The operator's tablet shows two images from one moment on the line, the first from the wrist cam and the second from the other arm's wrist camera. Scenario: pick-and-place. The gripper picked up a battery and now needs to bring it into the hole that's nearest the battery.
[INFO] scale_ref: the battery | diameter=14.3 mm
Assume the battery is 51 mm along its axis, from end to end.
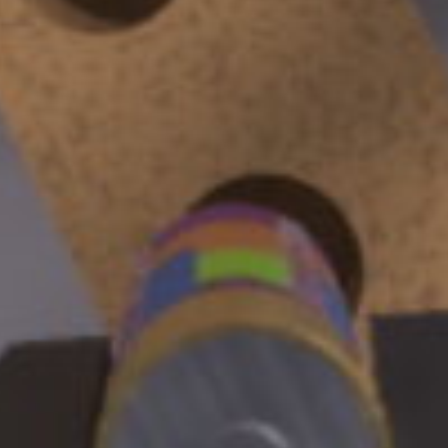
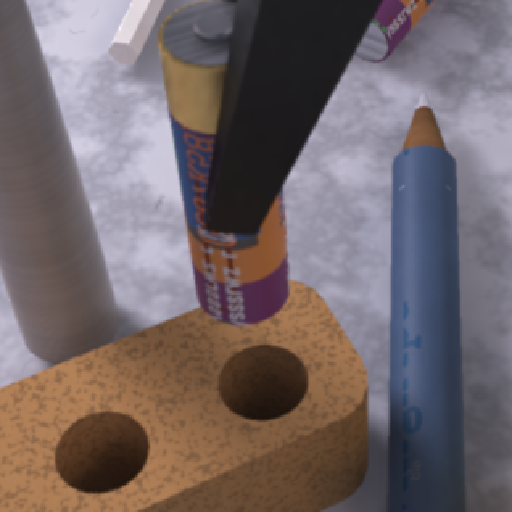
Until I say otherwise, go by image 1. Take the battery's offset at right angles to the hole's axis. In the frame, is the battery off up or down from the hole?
up
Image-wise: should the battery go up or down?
Down
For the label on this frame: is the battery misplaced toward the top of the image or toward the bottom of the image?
Top
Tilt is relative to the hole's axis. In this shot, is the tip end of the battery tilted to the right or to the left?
It's tilted to the left.
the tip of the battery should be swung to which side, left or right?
right
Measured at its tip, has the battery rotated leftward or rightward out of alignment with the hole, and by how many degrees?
Leftward, 3°
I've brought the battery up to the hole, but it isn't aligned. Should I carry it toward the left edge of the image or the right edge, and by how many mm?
The right edge, 1.3 mm
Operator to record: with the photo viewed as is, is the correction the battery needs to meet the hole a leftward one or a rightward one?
Rightward
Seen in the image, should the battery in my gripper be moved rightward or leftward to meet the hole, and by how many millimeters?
Rightward, 1.3 mm
